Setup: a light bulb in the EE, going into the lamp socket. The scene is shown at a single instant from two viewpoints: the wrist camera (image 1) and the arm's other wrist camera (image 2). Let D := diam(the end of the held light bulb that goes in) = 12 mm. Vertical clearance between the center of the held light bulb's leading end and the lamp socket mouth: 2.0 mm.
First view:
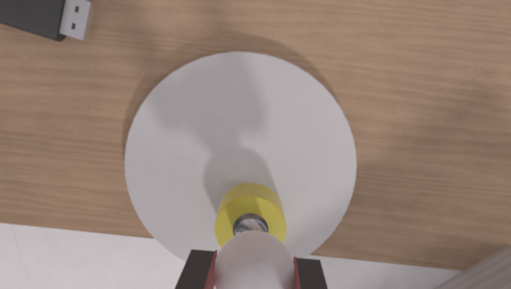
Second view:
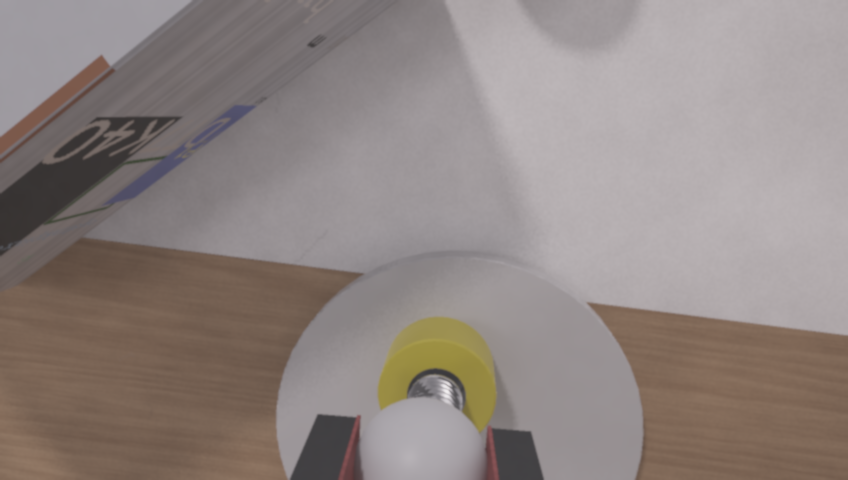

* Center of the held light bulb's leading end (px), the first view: (250, 233)
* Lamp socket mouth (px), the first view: (250, 230)
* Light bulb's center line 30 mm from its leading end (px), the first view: (254, 279)
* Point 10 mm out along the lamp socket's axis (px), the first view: (250, 242)
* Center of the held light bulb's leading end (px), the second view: (435, 398)
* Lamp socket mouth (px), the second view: (436, 395)
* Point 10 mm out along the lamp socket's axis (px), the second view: (433, 417)
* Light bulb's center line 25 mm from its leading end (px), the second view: (421, 462)
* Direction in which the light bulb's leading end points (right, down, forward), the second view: [0.12, -0.21, 0.97]
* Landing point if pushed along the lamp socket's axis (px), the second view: (436, 394)
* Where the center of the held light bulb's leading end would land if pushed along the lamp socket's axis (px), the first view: (250, 230)
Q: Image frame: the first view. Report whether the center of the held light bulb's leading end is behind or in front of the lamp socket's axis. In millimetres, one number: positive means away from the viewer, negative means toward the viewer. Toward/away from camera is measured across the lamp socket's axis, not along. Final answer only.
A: 0.3
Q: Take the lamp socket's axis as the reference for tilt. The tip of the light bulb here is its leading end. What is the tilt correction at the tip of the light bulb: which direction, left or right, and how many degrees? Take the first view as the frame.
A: Right, 3°
